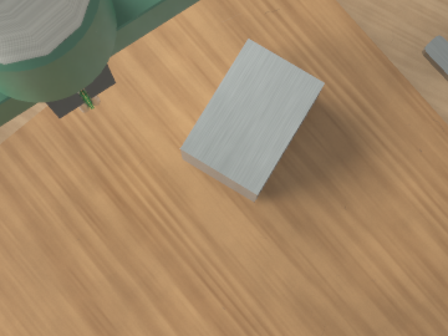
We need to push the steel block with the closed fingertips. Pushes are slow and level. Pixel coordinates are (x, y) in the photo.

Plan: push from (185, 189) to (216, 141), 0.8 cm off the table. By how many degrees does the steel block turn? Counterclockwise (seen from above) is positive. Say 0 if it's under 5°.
-16

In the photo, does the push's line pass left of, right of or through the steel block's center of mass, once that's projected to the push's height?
Left of it

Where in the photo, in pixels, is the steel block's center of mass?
(251, 122)

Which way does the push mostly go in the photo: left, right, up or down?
up
